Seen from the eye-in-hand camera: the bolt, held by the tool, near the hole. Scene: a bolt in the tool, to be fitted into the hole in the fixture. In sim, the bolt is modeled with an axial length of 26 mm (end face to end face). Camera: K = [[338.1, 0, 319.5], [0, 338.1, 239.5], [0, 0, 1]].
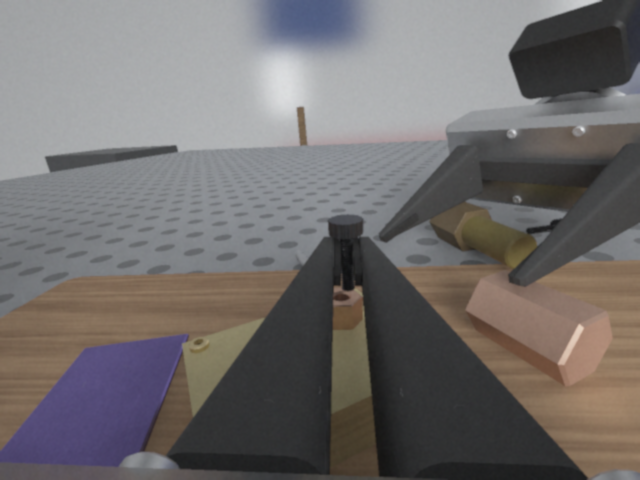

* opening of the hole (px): (341, 296)
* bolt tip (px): (348, 288)
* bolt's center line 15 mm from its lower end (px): (346, 250)
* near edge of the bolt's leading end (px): (348, 291)
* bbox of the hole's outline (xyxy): [333, 291, 349, 300]
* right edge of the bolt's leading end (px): (354, 288)
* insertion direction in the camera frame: [0.08, 0.94, 0.34]
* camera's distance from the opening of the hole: 12.7 cm
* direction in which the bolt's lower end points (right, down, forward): [0.07, 0.94, 0.35]
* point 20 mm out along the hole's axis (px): (338, 245)
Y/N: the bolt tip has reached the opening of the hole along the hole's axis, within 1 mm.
no
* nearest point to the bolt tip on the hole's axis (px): (340, 287)
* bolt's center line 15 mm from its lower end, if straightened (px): (346, 250)
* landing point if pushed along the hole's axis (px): (348, 296)
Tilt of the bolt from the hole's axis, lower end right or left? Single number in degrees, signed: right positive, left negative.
-1
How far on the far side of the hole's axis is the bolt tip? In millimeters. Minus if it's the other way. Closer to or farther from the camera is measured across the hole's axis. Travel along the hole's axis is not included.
-0.9
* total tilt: 1 deg
